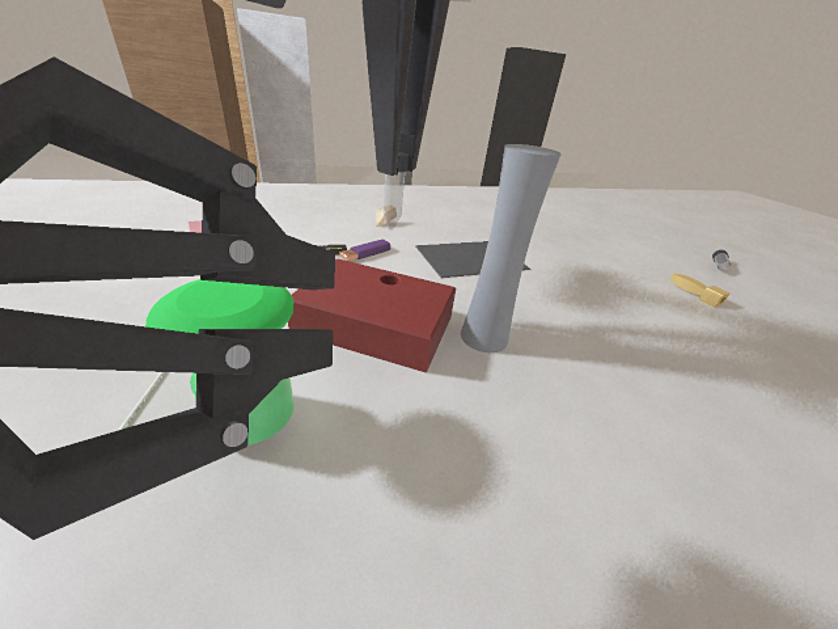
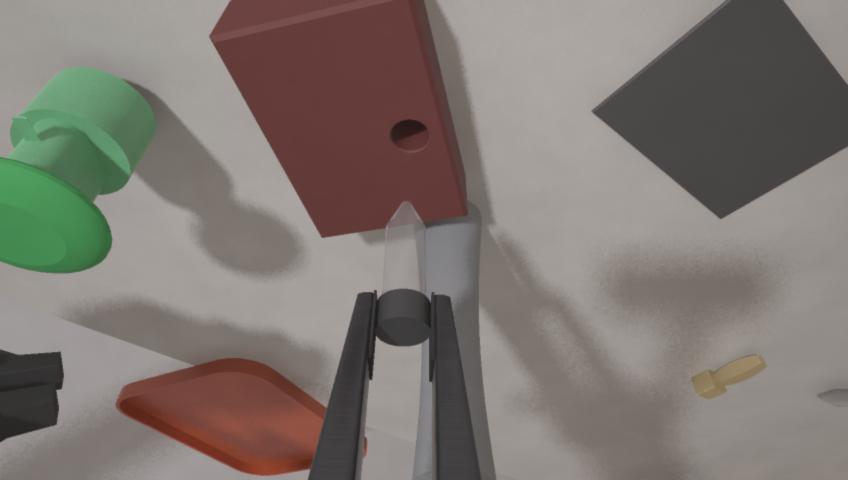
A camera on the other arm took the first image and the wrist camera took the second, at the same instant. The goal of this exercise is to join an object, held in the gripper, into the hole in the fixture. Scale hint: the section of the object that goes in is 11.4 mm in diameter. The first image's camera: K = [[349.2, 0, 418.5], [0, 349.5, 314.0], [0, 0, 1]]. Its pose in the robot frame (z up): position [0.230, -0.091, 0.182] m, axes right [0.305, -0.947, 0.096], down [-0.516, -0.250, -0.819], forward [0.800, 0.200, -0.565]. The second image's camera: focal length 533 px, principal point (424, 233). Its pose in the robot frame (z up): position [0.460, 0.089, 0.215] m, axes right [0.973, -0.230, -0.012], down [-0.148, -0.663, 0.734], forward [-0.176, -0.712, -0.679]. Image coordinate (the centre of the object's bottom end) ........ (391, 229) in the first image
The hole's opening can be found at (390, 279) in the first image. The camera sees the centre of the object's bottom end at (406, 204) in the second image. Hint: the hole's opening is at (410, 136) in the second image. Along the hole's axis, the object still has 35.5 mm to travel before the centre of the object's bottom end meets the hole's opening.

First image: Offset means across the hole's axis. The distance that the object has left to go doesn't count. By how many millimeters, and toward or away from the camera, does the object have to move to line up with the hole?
1 mm toward the camera.

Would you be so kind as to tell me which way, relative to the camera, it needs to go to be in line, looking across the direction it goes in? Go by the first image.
Toward the camera

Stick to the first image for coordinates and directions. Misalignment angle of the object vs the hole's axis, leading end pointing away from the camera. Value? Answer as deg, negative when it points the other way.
0
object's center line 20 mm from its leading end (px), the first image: (393, 197)
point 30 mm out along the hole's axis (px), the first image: (392, 238)
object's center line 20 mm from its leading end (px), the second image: (405, 255)
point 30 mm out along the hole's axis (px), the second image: (407, 195)
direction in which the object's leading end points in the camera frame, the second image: [0.00, -0.74, 0.67]
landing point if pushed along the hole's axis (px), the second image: (410, 132)
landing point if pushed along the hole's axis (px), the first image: (388, 278)
